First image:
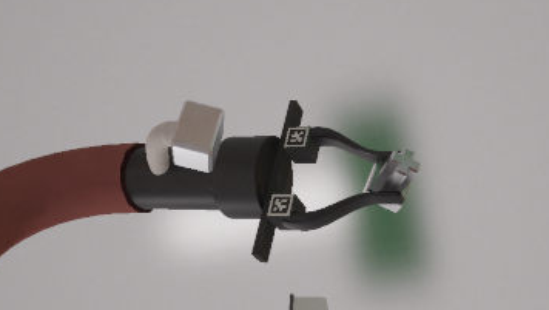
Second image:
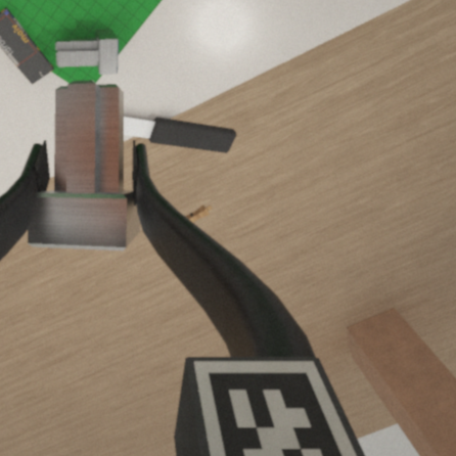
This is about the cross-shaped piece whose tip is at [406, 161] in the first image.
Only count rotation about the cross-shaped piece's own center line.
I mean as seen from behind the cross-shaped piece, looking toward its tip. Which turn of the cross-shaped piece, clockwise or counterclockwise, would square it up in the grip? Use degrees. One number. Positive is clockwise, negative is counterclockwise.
10.5
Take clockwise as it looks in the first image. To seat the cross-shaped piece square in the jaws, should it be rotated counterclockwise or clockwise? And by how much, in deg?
10.5° counterclockwise
